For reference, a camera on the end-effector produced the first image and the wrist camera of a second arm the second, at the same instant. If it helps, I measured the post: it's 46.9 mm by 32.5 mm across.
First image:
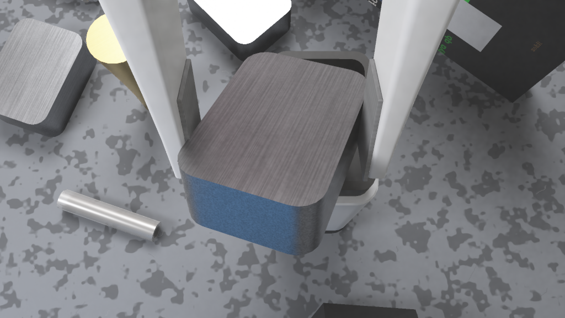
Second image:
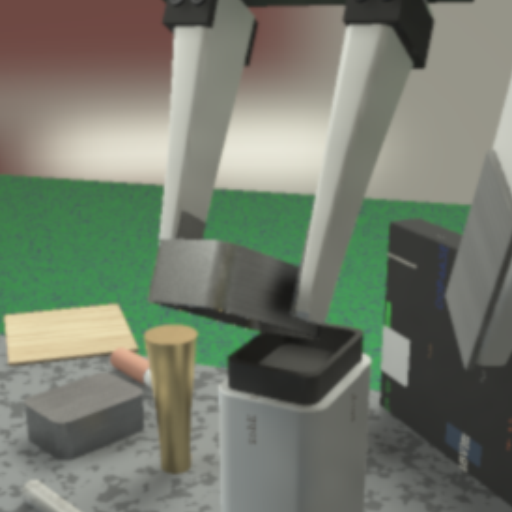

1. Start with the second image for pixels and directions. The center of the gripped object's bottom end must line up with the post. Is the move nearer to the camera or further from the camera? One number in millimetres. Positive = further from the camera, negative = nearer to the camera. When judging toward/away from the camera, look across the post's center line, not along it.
+12.3
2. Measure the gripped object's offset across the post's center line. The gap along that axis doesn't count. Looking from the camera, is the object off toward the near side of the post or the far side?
Near side
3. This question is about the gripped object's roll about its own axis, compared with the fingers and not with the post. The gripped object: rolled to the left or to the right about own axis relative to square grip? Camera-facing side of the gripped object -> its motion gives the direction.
left
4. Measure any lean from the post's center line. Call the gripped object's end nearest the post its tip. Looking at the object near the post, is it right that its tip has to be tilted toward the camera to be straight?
No
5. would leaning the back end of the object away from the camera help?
no
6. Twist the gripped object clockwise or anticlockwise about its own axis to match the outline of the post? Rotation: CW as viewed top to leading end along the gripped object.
anticlockwise
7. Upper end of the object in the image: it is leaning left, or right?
right
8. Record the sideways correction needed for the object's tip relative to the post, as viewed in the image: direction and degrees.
Right, 11°
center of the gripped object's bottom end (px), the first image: (280, 169)
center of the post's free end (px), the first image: (322, 117)
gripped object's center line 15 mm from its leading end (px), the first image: (280, 131)
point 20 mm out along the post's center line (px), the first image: (328, 93)
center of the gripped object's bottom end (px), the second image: (234, 320)
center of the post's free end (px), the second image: (297, 344)
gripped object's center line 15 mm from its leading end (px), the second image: (243, 274)
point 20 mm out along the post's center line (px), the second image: (298, 287)
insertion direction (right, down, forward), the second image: [0.02, 0.93, 0.36]
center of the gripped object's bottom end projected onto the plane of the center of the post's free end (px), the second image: (234, 358)
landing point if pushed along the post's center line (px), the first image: (280, 179)
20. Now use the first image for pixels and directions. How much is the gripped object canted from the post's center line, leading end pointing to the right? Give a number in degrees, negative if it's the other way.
+4
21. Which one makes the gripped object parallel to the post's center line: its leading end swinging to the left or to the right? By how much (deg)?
left, 4°
